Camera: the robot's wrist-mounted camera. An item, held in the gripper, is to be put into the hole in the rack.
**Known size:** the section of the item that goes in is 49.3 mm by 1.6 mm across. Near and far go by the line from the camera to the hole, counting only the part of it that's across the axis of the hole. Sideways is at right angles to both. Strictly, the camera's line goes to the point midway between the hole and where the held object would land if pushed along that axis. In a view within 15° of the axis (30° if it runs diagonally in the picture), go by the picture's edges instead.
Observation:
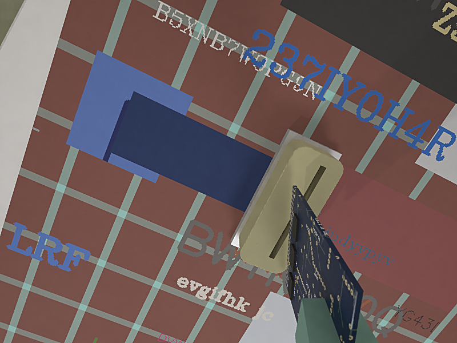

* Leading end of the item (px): x=290, y=236
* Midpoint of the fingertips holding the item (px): x=321, y=314
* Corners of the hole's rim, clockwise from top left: x=320, y=165, x=326, y=167, x=273, y=259, x=268, y=256
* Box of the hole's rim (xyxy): [268, 165, 326, 259]
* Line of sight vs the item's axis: 31 degrees
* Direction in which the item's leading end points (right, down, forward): [-0.01, -0.30, 0.95]
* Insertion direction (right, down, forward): [-0.01, -0.30, 0.95]
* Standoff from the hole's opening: 4.6 mm
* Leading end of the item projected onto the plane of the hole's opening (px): x=288, y=231
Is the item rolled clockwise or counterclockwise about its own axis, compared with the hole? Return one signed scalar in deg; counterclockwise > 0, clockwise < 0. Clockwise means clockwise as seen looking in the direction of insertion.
+24
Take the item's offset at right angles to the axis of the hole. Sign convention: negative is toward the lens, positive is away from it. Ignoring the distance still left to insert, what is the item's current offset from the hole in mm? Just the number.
6.6
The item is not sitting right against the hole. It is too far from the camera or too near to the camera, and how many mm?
Too far from the camera, by 6.6 mm.
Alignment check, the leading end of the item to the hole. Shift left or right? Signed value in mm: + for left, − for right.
-6.4
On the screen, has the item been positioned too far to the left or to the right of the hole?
It has been positioned too far to the left.
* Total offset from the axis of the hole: 9.2 mm
